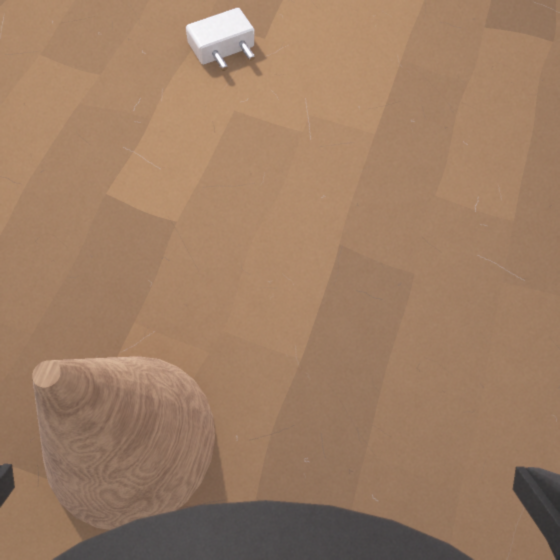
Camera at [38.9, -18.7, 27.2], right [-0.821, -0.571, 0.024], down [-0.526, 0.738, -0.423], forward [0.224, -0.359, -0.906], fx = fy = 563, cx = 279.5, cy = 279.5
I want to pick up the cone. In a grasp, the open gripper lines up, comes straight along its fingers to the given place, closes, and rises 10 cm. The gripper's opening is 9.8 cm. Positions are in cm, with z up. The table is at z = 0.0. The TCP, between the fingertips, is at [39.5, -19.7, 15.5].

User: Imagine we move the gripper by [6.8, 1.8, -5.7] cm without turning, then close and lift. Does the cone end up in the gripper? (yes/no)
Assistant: no

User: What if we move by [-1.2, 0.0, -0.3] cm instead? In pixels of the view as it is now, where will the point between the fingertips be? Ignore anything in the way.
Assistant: [317, 515]

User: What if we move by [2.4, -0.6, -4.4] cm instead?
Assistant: [208, 422]

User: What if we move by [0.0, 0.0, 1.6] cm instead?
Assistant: [266, 465]

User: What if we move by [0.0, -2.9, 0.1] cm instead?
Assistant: [345, 358]

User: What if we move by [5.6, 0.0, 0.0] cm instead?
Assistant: [56, 321]

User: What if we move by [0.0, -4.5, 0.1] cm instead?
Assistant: [383, 300]

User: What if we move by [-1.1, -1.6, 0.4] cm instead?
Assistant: [358, 437]

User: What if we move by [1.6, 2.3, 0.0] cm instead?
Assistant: [126, 527]
